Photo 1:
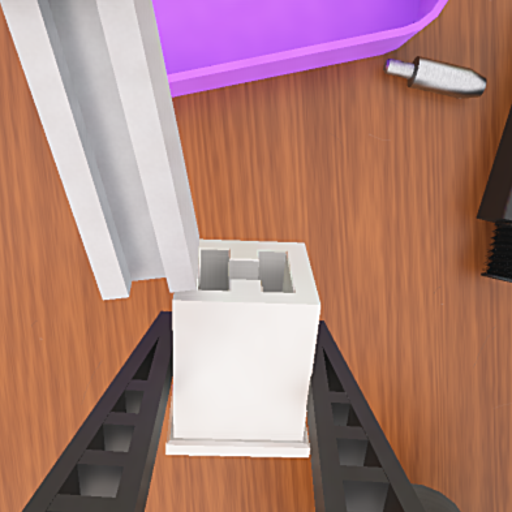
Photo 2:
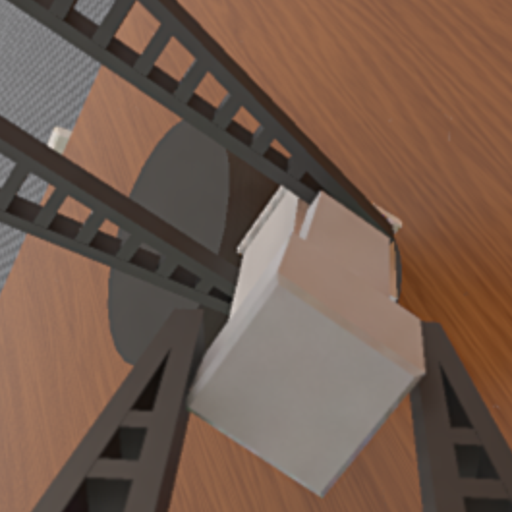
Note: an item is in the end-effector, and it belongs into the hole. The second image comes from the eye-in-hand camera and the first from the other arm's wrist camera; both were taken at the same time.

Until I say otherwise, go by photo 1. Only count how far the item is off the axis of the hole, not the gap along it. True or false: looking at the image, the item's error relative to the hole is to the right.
False
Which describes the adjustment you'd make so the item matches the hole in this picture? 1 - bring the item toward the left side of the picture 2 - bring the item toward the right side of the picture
2
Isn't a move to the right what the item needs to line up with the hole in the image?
Yes
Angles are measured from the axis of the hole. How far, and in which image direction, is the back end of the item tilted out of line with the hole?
10° to the left
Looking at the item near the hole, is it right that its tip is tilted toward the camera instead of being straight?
No
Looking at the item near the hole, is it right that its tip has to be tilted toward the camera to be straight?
Yes
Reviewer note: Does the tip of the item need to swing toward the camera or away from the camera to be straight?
The tip needs to swing 9° toward the camera.
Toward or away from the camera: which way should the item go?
Away from the camera
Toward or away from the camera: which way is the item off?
Toward the camera
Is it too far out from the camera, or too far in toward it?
Too far in toward the camera, 6 mm.
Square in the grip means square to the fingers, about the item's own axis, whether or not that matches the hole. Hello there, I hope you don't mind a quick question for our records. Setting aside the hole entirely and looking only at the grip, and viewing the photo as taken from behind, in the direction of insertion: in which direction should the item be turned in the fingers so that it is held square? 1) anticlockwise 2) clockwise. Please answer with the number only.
1
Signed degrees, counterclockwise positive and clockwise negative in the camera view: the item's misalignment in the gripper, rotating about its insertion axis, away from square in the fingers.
-32°
